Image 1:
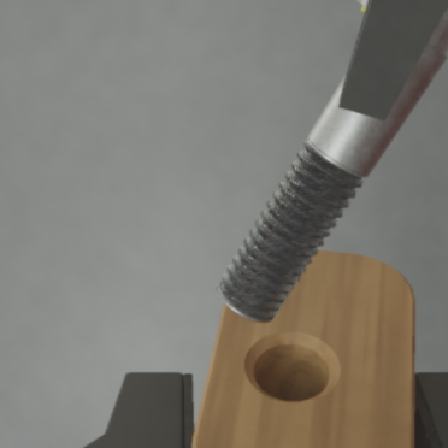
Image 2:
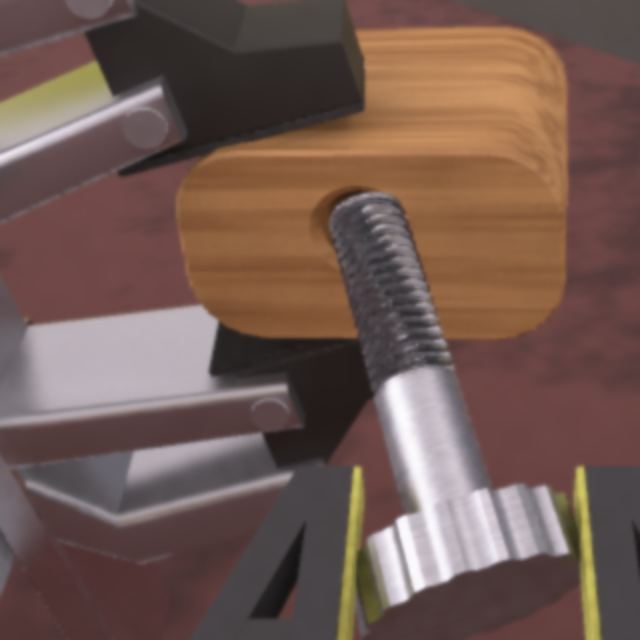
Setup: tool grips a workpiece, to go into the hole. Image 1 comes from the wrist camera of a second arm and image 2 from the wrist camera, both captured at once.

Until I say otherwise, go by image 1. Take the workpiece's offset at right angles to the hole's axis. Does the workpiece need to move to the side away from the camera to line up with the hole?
No
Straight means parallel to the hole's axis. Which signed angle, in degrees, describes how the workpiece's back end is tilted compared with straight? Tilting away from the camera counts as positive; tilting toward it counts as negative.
+20°
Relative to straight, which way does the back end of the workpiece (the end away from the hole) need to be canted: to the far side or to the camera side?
Camera side
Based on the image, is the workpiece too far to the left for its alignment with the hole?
Yes
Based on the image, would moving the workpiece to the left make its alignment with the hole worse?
Yes
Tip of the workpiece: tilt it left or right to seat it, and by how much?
Right by 27°
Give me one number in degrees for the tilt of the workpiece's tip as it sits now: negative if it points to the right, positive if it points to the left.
+27°
